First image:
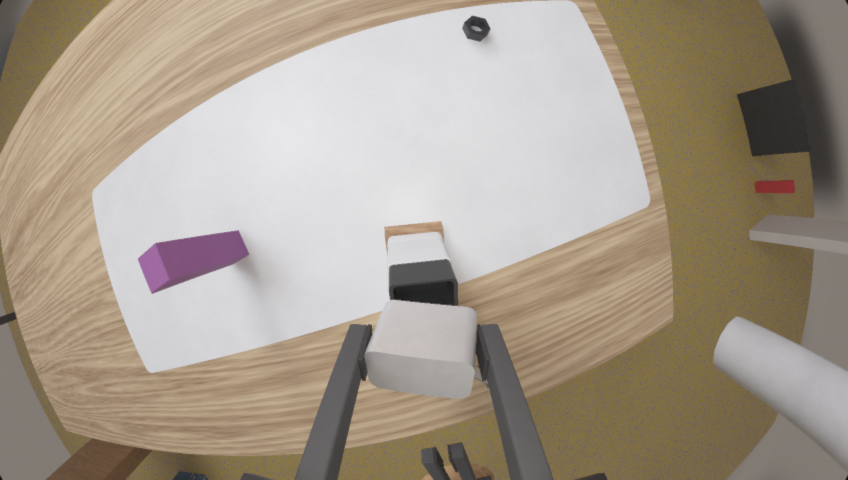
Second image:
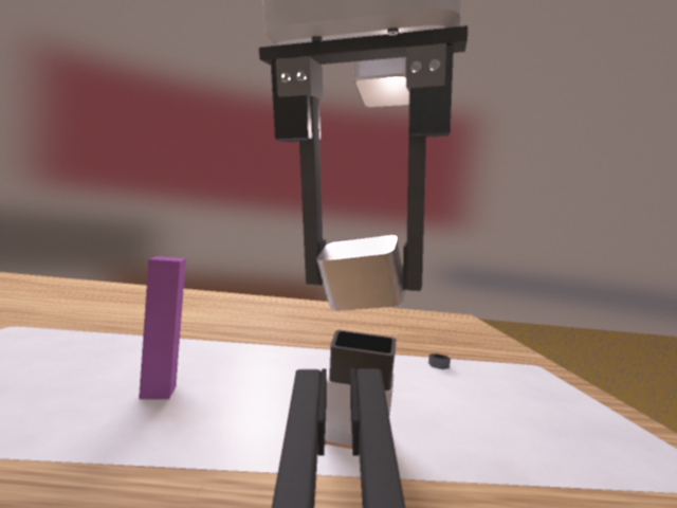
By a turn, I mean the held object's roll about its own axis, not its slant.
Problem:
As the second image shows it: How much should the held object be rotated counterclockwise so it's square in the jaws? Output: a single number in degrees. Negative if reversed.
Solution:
0
